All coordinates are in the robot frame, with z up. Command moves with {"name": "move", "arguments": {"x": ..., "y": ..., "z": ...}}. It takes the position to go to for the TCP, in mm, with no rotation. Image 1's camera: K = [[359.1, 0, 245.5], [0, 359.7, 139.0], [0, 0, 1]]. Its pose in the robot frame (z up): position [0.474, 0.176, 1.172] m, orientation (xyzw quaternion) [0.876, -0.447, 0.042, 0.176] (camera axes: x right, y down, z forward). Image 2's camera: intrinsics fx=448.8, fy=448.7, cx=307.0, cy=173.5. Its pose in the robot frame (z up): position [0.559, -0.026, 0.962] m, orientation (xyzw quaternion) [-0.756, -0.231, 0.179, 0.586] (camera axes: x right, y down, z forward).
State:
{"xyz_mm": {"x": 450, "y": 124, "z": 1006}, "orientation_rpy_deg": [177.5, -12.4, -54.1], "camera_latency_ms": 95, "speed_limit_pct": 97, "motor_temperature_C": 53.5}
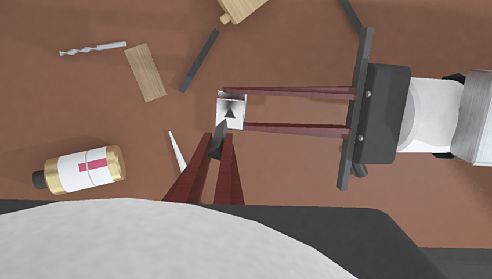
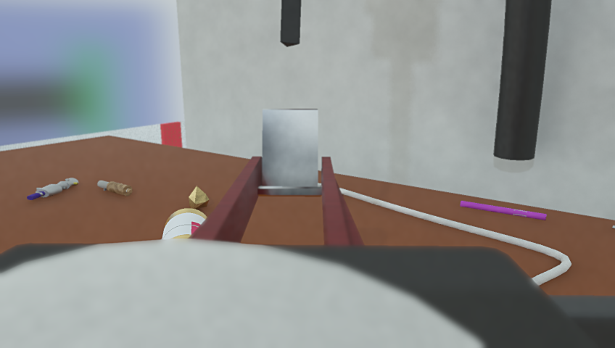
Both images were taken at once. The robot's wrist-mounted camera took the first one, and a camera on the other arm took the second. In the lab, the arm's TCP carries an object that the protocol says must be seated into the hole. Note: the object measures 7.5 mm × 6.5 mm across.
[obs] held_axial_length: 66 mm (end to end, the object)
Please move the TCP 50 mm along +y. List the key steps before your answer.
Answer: Now at {"x": 450, "y": 124, "z": 1006}
Move by {"x": 0, "y": 50, "z": 0}
x: 450 + 0 = 450
y: 124 + 50 = 174
z: 1006 + 0 = 1006
Final answer: {"name": "move", "arguments": {"x": 450, "y": 174, "z": 1006}}
